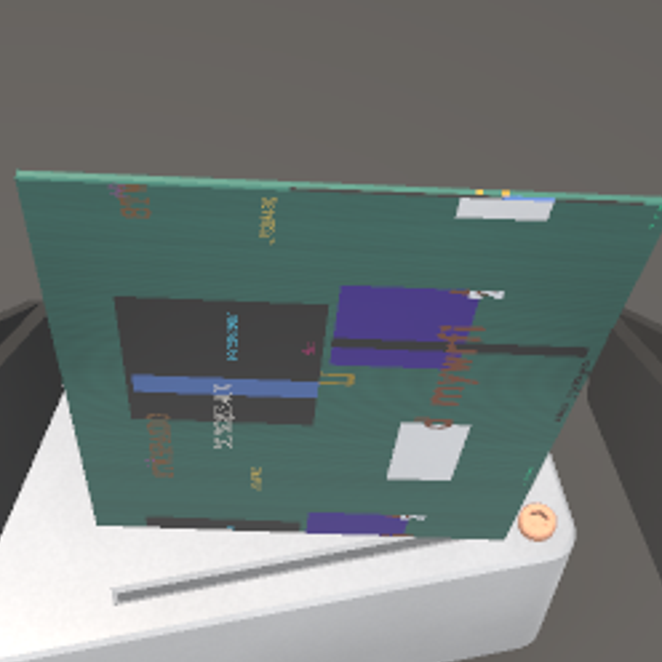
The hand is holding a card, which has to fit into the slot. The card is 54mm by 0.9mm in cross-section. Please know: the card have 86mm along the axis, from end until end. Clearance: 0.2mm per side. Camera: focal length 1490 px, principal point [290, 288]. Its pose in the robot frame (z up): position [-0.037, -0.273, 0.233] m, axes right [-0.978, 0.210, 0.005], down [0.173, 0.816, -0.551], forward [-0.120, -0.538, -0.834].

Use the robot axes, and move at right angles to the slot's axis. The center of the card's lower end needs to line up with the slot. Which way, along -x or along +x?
-x

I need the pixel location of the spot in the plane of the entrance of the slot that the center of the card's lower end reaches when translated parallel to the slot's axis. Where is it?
[299, 571]

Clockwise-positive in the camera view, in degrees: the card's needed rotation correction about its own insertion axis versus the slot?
-13°

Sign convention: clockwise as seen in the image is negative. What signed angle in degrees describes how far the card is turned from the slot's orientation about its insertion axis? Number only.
-13

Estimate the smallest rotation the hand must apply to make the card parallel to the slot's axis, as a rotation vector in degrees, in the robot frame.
[6, 1, 0]

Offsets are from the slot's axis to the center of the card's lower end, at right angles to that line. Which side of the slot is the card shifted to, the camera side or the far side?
The camera side, 1.8 mm.

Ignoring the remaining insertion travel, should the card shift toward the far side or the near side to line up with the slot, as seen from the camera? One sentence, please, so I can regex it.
It should shift toward the far side.

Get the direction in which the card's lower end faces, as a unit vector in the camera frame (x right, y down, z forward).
[-0.04, 0.47, 0.88]

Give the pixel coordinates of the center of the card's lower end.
[301, 530]

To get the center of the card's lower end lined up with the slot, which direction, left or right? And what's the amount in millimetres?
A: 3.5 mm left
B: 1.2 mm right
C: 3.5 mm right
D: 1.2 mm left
B

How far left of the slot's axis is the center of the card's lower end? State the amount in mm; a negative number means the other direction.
1.2

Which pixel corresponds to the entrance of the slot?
[308, 560]

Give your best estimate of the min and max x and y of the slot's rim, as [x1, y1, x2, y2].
[123, 522, 489, 598]

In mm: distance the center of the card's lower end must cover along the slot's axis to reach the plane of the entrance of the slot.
14.1 mm

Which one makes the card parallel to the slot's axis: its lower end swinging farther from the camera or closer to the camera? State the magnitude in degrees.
5° closer

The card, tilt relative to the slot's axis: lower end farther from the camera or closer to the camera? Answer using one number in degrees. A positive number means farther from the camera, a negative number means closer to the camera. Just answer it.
5

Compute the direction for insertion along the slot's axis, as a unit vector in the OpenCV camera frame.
[-0.01, 0.55, 0.83]

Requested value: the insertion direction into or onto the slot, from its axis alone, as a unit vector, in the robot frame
[0.00, 0.00, -1.00]

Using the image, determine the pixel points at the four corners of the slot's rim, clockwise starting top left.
[123, 590], [486, 522], [489, 530], [125, 598]

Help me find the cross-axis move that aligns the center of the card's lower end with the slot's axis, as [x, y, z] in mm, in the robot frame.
[-1.6, -1.4, 0.0]

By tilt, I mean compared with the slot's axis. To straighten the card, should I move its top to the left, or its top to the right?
Top to the left

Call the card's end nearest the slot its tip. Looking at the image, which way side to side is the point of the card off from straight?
Left
